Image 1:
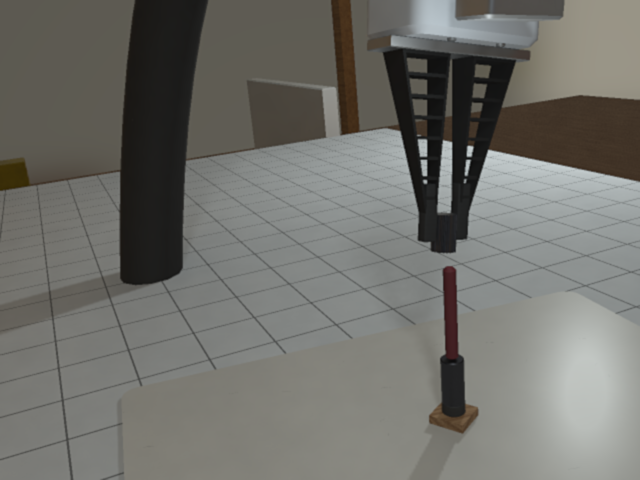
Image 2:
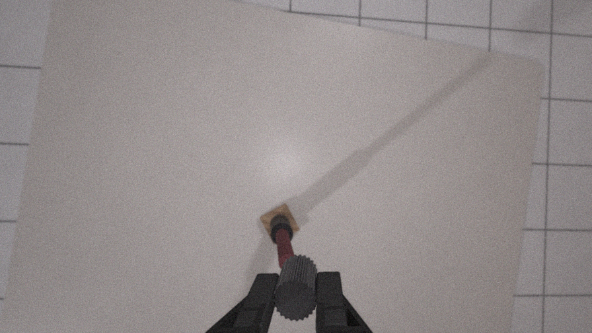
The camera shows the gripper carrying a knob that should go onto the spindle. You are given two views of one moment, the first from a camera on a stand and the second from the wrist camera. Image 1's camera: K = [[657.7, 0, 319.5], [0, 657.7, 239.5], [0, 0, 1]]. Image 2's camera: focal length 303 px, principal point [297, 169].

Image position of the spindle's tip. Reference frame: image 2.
[287, 263]
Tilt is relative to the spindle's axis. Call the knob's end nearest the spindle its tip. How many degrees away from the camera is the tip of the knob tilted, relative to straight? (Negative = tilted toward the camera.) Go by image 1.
-11°
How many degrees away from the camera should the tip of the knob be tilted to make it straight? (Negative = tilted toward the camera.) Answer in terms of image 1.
11°
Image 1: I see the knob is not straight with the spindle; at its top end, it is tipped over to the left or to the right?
It is tipped to the right.
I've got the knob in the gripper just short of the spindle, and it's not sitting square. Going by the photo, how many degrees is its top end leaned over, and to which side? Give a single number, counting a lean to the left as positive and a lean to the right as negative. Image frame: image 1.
-4°
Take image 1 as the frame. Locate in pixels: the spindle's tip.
[449, 267]
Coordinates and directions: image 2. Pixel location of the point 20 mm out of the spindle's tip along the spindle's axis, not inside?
[290, 280]
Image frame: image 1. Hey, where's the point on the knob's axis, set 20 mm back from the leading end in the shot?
[444, 217]
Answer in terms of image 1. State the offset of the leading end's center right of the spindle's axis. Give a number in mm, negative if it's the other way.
-3
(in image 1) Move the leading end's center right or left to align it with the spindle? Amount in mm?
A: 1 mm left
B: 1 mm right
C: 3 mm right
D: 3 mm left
C
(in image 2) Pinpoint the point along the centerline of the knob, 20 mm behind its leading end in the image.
[295, 297]
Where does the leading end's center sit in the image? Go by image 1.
[443, 251]
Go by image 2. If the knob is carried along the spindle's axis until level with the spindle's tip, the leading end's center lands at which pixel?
[297, 263]
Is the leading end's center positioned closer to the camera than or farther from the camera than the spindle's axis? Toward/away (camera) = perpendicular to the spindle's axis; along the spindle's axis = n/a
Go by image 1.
closer
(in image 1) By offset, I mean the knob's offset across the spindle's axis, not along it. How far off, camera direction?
2 mm too close to the camera.
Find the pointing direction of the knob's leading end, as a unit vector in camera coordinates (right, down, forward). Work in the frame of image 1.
[-0.02, 0.99, 0.15]
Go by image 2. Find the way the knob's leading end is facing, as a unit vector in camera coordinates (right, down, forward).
[0.08, -0.10, 0.99]
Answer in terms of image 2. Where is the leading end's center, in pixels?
[299, 271]
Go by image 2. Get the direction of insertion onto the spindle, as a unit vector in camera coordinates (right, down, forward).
[-0.09, 0.00, 1.00]
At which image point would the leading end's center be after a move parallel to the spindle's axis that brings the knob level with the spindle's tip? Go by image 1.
[443, 268]
